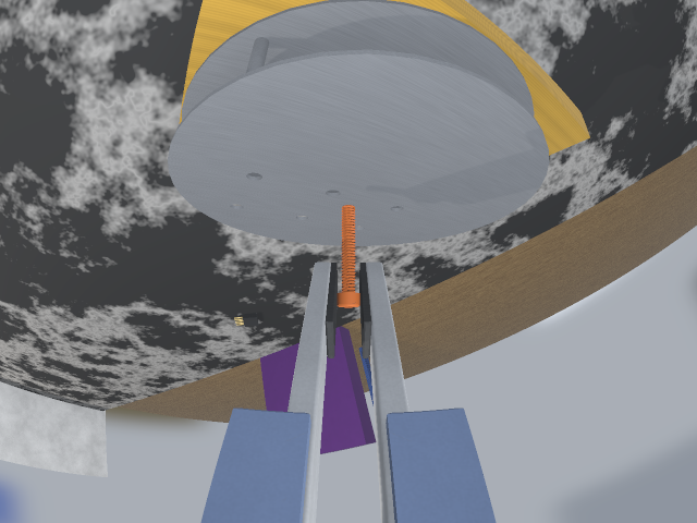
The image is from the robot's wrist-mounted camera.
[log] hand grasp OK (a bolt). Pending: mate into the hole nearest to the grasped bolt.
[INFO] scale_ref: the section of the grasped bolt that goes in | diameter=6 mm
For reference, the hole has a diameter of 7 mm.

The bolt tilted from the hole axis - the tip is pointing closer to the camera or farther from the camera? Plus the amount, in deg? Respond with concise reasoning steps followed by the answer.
If it were straight, the bolt would be seen about 68° from end-on
It's seen about 68° from end-on
Its back end leans 68 - 68 = 0°
So: 0 degrees
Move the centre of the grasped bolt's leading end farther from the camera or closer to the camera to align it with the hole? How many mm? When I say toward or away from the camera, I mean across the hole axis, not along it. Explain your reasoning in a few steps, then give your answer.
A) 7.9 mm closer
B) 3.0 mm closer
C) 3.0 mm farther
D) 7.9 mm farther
Tip at (348, 207), hole at (332, 193)
Gap along the axis ≈ 10.2 mm
Pushed straight in, it lands at (348, 185)
Its miss has a component of 7.4 px closer to the camera
Scale that way ≈ 0.94 px/mm
Offset = 7.4 / 0.94 = 7.9 mm
So: D
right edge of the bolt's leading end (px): (355, 207)
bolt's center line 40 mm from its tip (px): (348, 300)
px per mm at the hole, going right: 2.2
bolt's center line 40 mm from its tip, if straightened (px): (348, 300)
